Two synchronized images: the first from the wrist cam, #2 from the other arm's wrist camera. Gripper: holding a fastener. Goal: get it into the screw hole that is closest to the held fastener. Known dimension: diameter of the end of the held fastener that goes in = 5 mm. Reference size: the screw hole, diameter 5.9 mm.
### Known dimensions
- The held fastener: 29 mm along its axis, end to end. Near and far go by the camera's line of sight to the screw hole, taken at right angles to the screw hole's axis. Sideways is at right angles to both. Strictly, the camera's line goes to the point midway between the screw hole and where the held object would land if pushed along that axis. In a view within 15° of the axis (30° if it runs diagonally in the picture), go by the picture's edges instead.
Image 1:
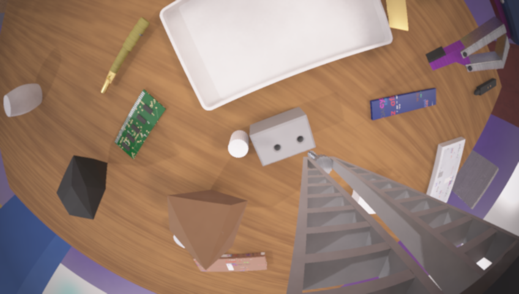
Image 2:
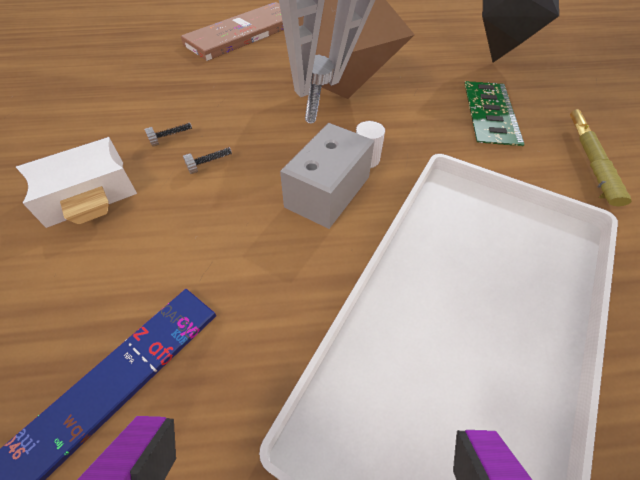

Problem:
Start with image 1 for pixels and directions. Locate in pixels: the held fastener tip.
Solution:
[310, 153]
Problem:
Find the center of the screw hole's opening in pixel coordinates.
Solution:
[300, 139]
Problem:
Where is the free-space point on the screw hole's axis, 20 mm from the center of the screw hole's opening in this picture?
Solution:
[306, 149]
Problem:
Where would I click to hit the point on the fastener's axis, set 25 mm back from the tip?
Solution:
[321, 164]
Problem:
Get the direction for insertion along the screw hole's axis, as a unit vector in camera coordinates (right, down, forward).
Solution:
[-0.02, -0.41, 0.91]
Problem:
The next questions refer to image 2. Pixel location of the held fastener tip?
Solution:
[310, 119]
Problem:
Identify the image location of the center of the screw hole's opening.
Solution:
[311, 165]
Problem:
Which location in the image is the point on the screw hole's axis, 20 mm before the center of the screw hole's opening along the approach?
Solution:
[311, 133]
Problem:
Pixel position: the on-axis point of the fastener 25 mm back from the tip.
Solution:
[317, 73]
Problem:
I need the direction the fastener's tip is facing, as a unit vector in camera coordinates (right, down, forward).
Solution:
[-0.14, 0.46, 0.88]
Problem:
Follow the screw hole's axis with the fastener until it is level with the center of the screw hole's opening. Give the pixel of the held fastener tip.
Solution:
[311, 167]
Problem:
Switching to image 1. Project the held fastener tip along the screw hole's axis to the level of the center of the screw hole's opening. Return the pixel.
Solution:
[302, 138]
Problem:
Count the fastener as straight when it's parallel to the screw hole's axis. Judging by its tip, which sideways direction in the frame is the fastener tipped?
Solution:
Left
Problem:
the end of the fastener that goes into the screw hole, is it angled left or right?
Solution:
left
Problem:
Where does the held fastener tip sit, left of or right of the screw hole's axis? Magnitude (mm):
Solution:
Right, 1.5 mm
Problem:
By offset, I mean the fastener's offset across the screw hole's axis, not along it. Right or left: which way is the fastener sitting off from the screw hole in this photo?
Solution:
right
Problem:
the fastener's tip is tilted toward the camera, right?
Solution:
no
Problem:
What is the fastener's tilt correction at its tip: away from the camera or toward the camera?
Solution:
The tip needs 11° toward the camera.
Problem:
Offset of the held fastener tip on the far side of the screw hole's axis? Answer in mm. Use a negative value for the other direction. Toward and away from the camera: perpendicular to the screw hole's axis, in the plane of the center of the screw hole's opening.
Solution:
-0.4
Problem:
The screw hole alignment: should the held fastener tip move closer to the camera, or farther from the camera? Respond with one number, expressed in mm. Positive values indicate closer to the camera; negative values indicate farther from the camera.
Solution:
-0.4
